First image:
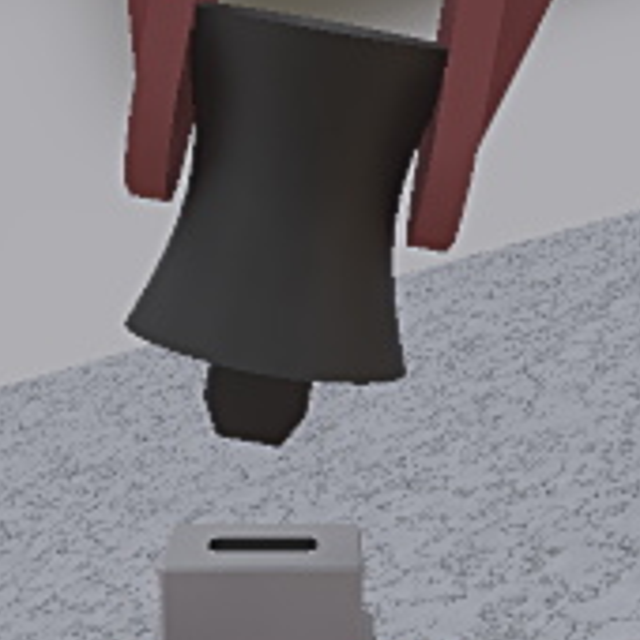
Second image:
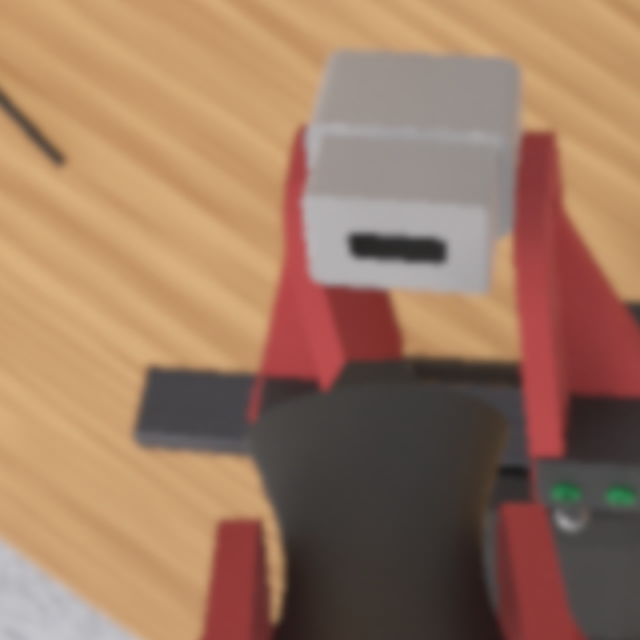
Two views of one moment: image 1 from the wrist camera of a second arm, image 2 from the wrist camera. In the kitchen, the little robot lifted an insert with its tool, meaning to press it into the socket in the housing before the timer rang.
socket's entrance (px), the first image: [262, 544]
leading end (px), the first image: [249, 438]
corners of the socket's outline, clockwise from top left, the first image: [209, 537], [317, 537], [317, 551], [206, 551]
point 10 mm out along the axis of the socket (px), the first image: [261, 449]
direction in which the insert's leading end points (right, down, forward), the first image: [-0.16, 0.94, 0.28]
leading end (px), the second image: [373, 365]
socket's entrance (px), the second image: [397, 248]
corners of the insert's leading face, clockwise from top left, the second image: [342, 360], [403, 357], [404, 369], [343, 372]
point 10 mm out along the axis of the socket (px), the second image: [383, 316]
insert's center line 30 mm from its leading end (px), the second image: [385, 619]
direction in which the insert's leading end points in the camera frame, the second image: [-0.02, -0.73, 0.68]
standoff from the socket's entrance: 12 mm
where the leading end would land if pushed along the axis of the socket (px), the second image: [390, 280]
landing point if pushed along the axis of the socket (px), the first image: [251, 561]

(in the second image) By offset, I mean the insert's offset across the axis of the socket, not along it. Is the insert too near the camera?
No

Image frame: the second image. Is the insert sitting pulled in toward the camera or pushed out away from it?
Pushed out away from the camera, 5 mm.

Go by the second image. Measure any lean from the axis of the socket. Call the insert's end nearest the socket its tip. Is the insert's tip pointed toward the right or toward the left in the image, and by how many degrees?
Toward the left, 11°

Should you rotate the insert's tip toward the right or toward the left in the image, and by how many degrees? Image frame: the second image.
Toward the right, 11°

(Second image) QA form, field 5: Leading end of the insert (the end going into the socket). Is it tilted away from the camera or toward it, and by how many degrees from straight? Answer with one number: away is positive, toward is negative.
-2°

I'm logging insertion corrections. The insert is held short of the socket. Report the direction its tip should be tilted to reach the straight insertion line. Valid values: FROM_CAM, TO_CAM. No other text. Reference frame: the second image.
FROM_CAM

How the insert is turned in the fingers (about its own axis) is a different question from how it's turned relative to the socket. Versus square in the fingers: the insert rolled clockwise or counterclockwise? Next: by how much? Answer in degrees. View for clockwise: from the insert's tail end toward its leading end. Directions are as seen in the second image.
0°

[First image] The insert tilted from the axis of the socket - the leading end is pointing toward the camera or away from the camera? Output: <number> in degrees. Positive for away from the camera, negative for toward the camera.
+4

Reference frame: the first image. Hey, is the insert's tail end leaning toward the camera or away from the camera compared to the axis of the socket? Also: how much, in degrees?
toward, 4°
